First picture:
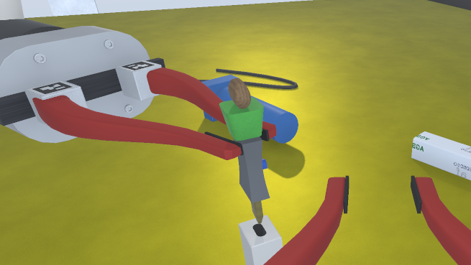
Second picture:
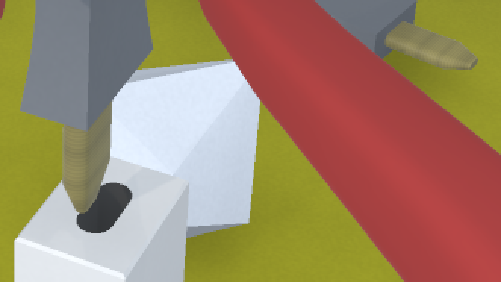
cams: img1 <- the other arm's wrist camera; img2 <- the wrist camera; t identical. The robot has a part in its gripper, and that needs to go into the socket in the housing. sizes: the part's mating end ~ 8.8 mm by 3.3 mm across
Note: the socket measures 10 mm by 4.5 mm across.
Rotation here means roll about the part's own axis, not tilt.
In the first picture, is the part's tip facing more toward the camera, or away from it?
Away
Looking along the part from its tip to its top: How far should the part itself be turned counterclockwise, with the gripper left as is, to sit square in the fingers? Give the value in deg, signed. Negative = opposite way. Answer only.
-28
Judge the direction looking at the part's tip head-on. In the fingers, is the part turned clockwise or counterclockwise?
Counterclockwise
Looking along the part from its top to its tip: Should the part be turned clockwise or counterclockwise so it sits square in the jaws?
Counterclockwise
